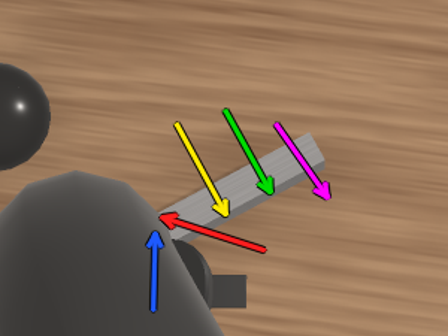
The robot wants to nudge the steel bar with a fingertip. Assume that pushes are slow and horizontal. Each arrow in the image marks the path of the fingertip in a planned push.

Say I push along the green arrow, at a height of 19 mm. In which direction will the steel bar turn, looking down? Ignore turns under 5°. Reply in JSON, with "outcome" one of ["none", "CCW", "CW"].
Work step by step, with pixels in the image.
The push goes from (225, 110) to (270, 191).
In the image, it goes mostly down.
The center of mass is at (229, 197).
The push's line passes right of the center of mass.
Pushing down, right of the center of mass, turns it clockwise.
Answer: {"outcome": "CW"}
